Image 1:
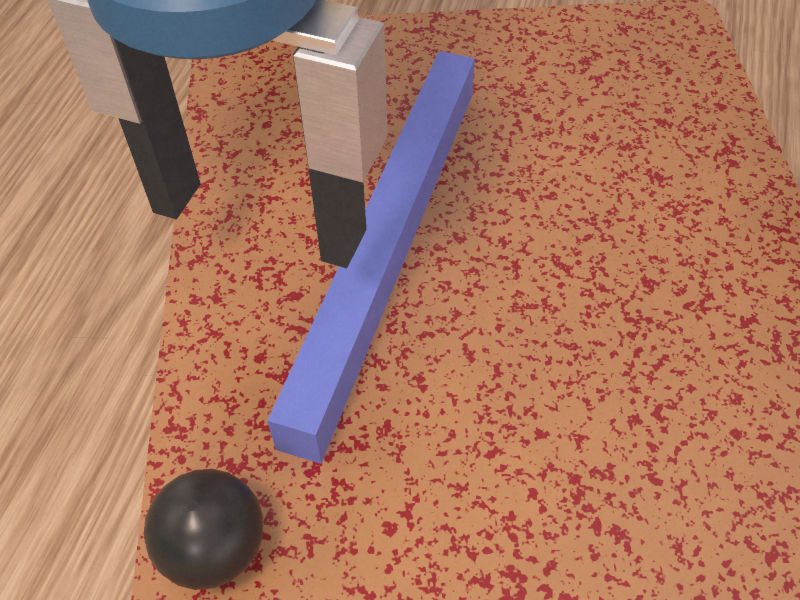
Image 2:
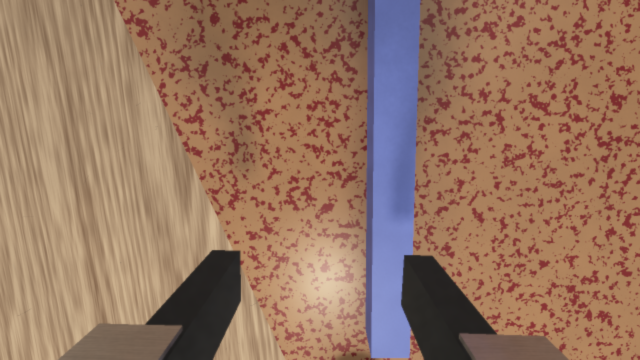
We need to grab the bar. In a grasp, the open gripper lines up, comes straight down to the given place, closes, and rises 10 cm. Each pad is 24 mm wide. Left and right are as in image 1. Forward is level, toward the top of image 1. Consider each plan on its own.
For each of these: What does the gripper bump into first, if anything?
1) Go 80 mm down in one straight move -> The bar
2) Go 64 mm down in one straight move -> The bar
